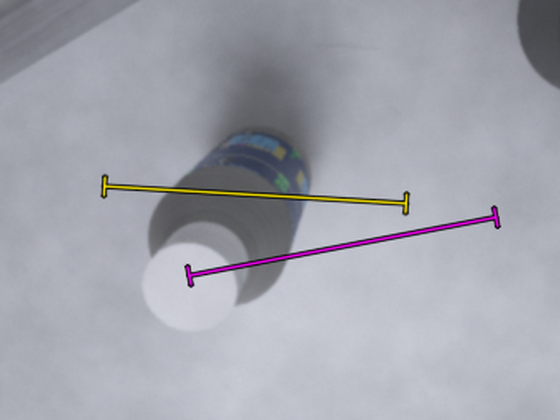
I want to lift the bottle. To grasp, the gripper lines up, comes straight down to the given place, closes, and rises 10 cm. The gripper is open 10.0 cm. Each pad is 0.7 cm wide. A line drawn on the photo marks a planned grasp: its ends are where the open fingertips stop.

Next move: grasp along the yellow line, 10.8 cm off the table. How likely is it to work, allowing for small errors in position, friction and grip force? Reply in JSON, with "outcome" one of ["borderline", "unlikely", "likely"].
{"outcome": "unlikely"}
